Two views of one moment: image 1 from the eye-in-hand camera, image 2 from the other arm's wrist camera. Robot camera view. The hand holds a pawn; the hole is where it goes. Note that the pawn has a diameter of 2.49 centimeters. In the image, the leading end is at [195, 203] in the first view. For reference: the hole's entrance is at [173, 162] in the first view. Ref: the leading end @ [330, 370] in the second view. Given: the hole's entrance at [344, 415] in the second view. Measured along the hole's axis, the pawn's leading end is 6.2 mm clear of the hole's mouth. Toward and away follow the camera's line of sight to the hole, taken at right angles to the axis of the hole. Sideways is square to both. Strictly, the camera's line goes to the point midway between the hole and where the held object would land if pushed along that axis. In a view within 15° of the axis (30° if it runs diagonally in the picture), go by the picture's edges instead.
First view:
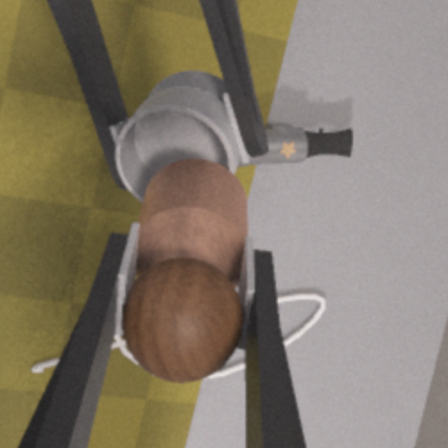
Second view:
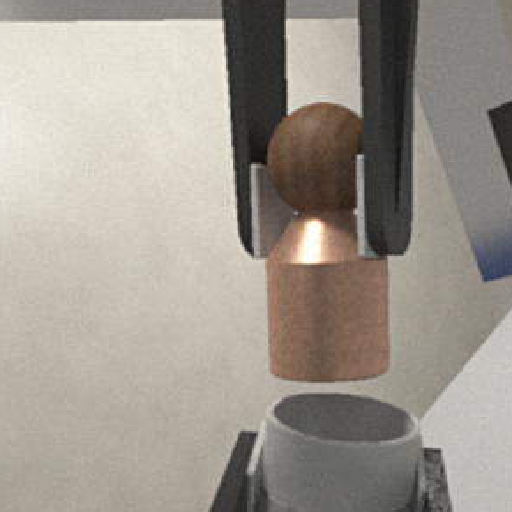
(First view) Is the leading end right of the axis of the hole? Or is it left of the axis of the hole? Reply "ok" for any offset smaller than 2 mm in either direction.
Right
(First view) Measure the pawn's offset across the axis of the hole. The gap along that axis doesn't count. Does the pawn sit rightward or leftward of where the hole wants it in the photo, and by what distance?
Rightward, 9.2 mm
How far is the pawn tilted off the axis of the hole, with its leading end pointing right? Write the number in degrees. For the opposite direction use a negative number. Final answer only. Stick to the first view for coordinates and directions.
-8
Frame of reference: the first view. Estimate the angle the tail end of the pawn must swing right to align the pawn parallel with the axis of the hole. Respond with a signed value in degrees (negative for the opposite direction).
-8
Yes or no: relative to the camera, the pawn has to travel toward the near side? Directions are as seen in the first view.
Yes
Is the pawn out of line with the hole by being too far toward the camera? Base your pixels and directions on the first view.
No
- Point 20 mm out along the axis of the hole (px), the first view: [152, 201]
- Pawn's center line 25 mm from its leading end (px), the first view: [188, 264]
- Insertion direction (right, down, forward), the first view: [0.20, -0.41, 0.89]
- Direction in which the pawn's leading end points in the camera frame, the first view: [0.06, -0.43, 0.90]
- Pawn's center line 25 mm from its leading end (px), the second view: [326, 248]
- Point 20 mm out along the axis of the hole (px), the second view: [355, 315]
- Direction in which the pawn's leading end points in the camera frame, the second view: [0.02, 0.99, 0.15]
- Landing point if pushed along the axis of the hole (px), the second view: [327, 399]
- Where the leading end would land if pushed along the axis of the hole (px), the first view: [200, 191]
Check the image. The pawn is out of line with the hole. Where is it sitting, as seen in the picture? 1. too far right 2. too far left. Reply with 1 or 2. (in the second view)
2
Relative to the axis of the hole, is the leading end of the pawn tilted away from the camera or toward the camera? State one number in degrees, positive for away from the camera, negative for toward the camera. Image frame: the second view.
-4
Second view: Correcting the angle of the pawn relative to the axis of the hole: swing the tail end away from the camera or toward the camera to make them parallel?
Toward
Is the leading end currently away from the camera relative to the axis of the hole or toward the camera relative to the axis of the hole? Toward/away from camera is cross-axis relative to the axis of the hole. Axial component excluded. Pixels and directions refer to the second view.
Away
